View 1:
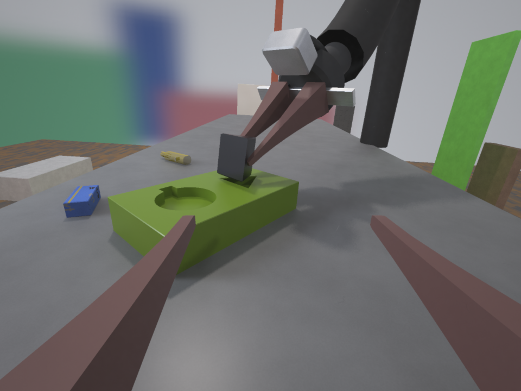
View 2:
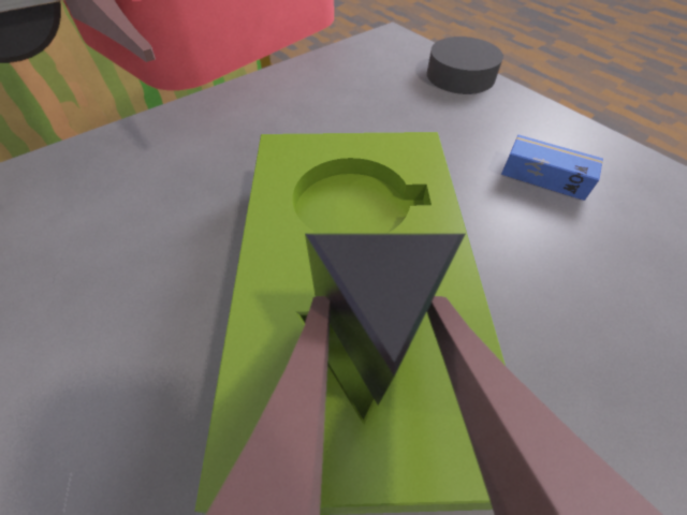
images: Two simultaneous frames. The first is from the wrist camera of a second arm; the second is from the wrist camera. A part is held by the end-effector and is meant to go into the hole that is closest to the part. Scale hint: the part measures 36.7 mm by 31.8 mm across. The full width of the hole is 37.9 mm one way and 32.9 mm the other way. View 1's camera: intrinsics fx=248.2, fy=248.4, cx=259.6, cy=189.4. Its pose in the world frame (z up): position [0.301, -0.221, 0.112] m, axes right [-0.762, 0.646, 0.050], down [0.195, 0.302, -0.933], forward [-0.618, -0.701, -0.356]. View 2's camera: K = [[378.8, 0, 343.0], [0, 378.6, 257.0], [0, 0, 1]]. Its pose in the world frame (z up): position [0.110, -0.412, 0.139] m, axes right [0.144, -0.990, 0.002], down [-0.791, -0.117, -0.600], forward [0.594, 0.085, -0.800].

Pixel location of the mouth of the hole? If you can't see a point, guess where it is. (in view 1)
(241, 180)
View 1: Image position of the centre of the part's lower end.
(236, 177)
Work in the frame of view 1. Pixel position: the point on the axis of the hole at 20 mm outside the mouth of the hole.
(242, 160)
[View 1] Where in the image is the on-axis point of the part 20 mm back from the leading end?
(239, 157)
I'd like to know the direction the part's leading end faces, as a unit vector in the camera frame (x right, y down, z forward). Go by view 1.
[-0.14, 0.96, 0.26]
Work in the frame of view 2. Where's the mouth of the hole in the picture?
(359, 344)
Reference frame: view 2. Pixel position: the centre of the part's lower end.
(374, 332)
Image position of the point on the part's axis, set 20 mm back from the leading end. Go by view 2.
(380, 308)
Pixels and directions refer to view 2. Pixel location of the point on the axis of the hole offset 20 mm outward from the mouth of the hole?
(362, 312)
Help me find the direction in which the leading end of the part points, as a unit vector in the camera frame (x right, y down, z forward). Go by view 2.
[0.00, 0.49, 0.87]
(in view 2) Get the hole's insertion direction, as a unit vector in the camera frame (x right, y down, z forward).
[0.00, 0.60, 0.80]
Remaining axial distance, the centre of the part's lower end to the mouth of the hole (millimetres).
2.7 mm
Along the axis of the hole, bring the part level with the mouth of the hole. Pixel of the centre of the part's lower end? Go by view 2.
(374, 336)
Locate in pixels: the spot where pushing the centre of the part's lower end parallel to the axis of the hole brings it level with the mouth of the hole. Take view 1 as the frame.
(236, 179)
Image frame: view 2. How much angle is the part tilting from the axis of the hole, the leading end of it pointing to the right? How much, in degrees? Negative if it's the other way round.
-1.0
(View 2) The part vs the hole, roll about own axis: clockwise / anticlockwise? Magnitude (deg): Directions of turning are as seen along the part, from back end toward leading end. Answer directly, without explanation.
Clockwise, 1.4°
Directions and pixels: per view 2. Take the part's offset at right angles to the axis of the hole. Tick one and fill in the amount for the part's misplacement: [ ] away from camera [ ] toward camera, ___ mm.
Away from camera, 3.2 mm
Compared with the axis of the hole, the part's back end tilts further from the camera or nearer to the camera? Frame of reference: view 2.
Nearer
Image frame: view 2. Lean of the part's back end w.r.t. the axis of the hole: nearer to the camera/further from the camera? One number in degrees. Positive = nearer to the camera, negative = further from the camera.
7.8
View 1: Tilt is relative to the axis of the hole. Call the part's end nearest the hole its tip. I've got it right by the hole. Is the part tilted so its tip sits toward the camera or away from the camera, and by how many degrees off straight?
Tip toward the camera, 5.4°
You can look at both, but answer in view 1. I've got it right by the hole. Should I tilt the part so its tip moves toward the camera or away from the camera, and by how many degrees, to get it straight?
Tip away from the camera, 5.4°
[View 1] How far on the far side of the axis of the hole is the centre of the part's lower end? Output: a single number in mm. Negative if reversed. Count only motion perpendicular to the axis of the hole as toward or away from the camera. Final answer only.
1.5
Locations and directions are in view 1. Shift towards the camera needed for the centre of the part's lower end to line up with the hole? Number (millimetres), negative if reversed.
1.5
